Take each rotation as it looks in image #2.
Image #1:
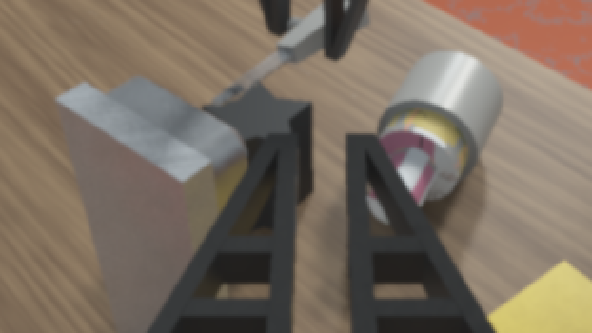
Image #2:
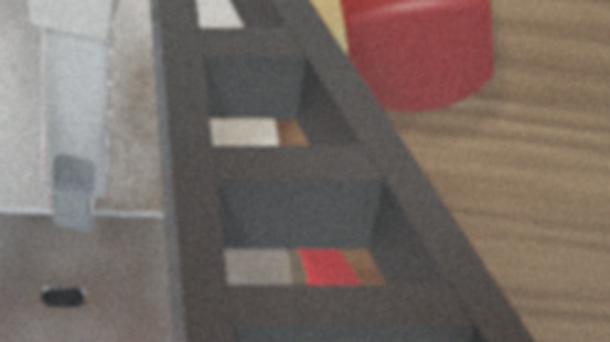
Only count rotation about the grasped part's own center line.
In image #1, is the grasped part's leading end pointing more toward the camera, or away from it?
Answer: Toward

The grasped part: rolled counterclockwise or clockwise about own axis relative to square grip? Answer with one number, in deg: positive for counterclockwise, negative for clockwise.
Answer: -17
